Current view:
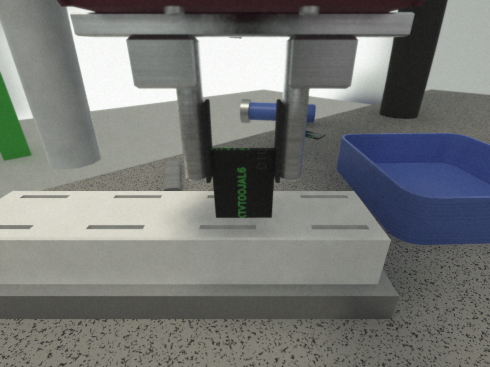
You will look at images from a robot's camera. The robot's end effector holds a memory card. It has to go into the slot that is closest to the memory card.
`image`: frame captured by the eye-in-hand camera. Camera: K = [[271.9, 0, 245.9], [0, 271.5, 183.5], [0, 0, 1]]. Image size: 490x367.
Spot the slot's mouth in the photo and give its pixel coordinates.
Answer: [227, 227]

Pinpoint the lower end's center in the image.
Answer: [243, 216]

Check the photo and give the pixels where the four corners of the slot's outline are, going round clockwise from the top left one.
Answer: [199, 225], [255, 225], [256, 229], [198, 229]

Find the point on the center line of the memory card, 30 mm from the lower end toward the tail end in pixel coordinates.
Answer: [243, 153]

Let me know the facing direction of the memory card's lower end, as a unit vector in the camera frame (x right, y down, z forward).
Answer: [0.00, 0.85, 0.53]

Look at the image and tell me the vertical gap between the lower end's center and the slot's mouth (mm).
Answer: 5.4 mm

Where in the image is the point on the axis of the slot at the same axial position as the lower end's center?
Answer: [227, 216]

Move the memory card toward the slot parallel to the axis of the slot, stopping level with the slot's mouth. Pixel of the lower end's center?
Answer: [243, 226]

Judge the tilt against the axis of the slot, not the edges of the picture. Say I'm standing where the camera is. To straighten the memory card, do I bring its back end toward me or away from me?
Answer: Away

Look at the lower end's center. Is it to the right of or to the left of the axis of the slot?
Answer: Right

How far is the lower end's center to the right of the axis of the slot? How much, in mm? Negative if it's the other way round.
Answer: 7.1
